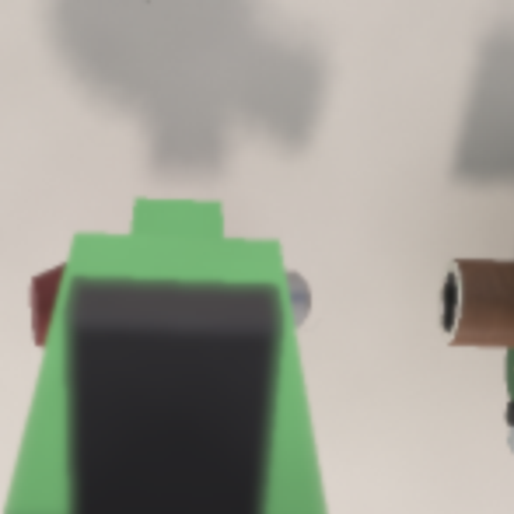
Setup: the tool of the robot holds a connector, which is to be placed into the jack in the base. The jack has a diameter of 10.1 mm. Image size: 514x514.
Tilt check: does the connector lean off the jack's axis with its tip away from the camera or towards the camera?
Away
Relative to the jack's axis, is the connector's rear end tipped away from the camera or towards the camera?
Towards
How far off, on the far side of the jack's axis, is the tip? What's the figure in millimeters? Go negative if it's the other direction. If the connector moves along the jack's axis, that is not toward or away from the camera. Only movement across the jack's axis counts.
0.5
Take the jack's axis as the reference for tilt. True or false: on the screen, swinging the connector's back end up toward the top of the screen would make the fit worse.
False
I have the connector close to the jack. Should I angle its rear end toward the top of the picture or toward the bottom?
Top
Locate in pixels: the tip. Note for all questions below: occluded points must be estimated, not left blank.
(303,299)
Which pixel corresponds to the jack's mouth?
(449,302)
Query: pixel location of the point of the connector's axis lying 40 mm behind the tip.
(57,310)
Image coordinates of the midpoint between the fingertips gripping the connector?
(174,293)
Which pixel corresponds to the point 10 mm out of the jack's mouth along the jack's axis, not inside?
(387,299)
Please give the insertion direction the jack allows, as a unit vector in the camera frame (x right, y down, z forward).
[1.00, 0.04, 0.00]
